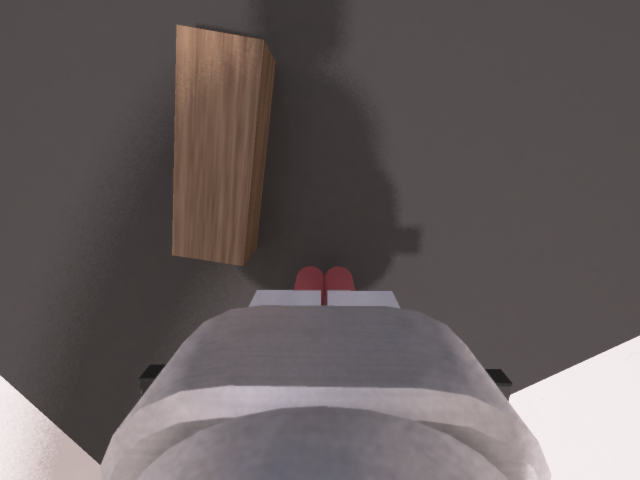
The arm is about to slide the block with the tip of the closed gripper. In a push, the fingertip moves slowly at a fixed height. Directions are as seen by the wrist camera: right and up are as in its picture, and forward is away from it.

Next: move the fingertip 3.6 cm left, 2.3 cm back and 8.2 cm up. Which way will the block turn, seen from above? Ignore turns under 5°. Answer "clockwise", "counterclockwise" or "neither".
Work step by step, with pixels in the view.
The push goes from (324, 290) to (229, 82).
In the view, it goes mostly up.
The center of mass is at (224, 158).
The push's line passes right of the center of mass.
Pushing up, right of the center of mass, turns it counterclockwise.
Answer: counterclockwise

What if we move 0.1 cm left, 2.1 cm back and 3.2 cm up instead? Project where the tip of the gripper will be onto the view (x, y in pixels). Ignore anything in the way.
(321, 214)
